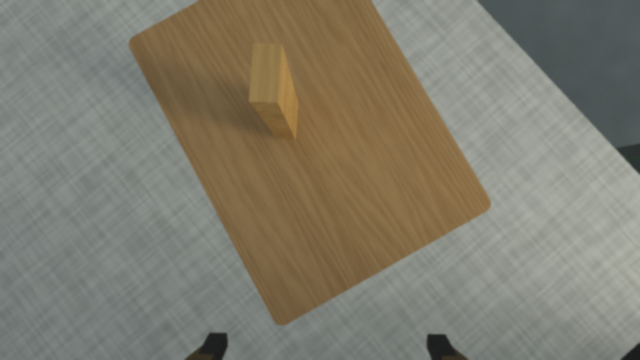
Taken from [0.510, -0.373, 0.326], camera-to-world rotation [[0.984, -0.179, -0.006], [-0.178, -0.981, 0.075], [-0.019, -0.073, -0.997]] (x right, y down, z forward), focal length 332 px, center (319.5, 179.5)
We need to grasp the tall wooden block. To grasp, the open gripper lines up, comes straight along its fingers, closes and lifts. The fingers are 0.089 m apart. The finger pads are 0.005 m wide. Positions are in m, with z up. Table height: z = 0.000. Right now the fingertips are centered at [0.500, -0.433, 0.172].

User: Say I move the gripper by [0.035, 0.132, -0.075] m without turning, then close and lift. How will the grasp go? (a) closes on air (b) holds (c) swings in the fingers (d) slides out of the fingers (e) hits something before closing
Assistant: e

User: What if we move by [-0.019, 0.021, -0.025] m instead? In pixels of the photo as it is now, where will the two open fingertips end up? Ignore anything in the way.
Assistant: [201, 286] and [369, 287]

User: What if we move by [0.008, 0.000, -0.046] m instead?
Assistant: [264, 305] and [416, 306]

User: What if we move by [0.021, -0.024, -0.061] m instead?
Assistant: [296, 333] and [438, 334]
